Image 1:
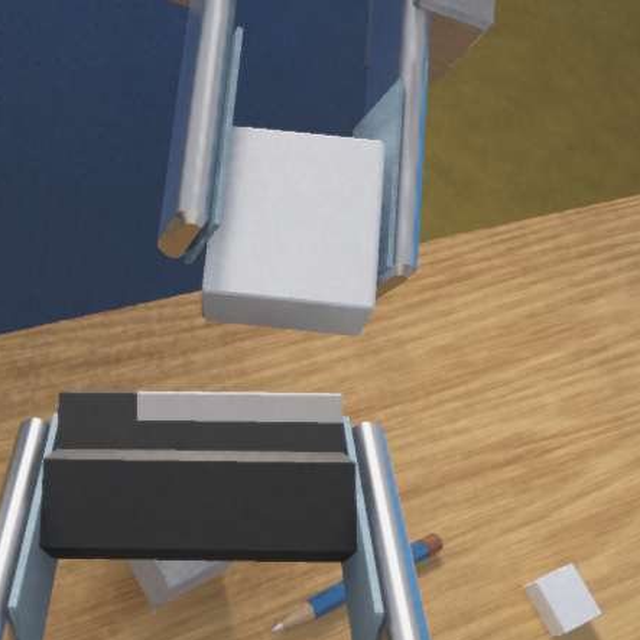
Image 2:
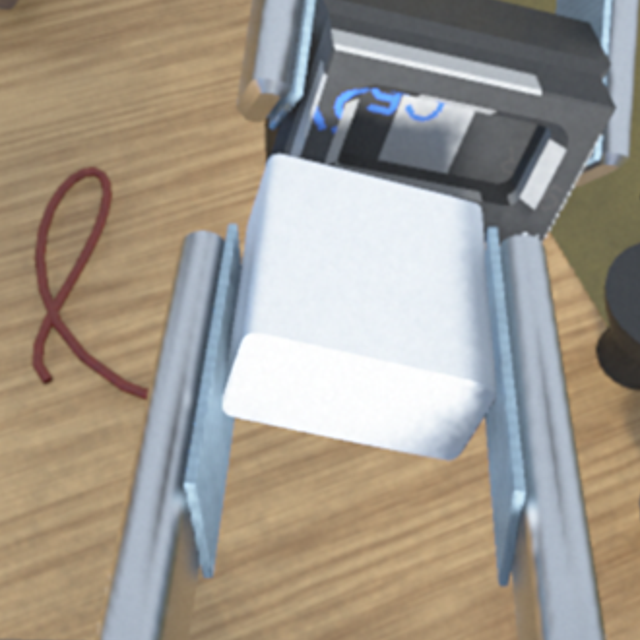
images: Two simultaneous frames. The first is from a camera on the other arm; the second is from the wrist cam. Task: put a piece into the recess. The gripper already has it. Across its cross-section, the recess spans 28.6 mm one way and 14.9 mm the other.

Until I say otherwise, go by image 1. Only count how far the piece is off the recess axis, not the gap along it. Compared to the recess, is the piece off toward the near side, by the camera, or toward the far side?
Toward the far side, 1.3 mm.
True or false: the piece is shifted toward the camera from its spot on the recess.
False
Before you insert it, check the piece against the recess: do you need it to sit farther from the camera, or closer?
Closer
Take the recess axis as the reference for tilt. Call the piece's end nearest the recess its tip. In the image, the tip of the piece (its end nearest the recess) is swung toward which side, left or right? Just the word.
left
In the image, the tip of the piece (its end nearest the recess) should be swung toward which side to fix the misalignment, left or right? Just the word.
right
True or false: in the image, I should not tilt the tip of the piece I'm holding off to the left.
True
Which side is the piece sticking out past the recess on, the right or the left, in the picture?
right
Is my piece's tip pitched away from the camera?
No.
